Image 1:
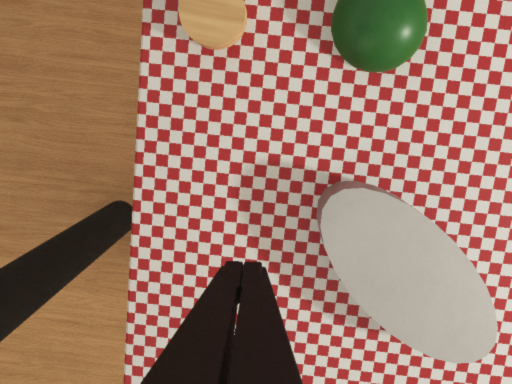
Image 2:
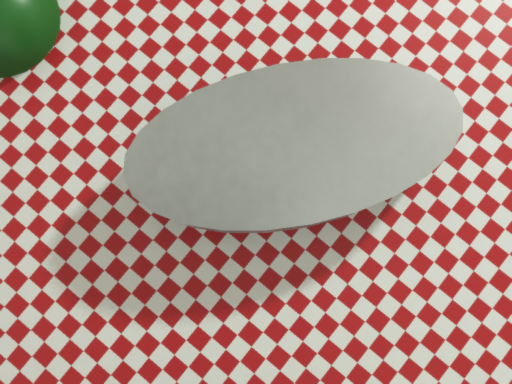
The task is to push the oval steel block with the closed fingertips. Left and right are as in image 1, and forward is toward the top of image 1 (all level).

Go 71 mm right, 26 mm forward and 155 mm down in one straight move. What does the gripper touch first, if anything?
Nothing
